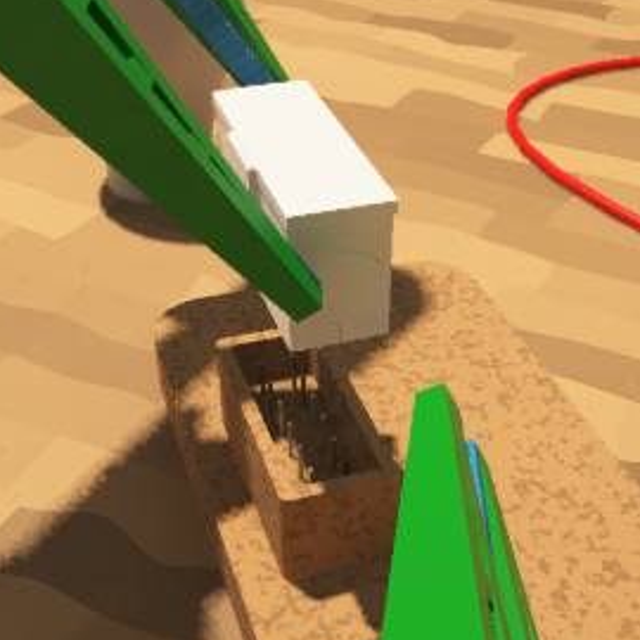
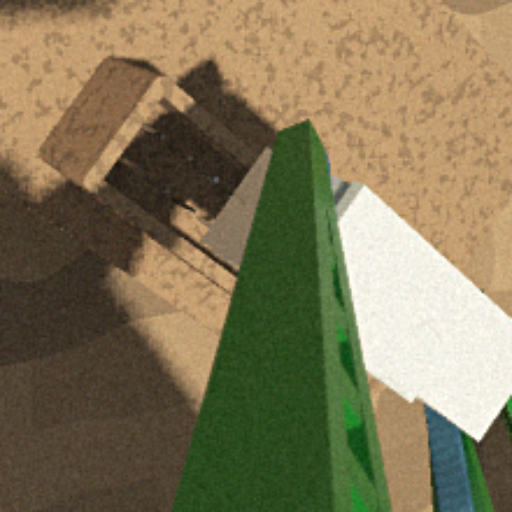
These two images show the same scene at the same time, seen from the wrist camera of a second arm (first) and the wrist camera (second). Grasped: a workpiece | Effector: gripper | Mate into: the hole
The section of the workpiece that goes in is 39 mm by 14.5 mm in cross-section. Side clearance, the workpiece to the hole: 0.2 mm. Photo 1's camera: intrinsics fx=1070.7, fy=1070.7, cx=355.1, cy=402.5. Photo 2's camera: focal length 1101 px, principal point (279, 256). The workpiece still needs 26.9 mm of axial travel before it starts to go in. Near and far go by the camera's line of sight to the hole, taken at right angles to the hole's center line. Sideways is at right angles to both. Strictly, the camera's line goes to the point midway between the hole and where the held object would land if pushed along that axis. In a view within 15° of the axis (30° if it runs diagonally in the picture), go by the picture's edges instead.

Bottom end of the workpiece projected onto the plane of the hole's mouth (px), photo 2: (227, 215)
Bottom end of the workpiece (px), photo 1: (299, 273)
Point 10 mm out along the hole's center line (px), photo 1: (300, 355)
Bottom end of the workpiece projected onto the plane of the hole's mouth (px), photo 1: (302, 408)
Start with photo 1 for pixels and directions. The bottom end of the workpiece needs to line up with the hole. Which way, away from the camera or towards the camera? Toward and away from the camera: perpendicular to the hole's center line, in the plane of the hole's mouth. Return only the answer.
Away
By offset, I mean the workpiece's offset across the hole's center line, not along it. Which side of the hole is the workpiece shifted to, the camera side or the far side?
The camera side, 1.6 mm.
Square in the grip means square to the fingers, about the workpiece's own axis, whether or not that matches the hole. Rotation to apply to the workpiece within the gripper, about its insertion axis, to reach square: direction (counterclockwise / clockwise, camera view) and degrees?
clockwise, 17°
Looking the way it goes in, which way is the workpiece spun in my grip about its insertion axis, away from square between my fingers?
Counterclockwise
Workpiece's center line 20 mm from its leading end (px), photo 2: (417, 319)
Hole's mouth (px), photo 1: (301, 402)
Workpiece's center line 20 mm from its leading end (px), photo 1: (297, 153)
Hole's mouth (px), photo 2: (222, 208)
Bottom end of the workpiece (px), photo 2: (325, 268)
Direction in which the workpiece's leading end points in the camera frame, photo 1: [-0.02, 0.78, 0.63]
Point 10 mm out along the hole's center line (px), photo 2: (255, 226)
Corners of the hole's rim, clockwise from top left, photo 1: (230, 345), (308, 331), (382, 468), (292, 488)
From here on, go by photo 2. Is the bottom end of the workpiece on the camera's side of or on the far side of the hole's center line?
Far side
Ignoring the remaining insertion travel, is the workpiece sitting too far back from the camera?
Yes.
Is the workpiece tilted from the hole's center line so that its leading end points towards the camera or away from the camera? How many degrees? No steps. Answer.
0 deg
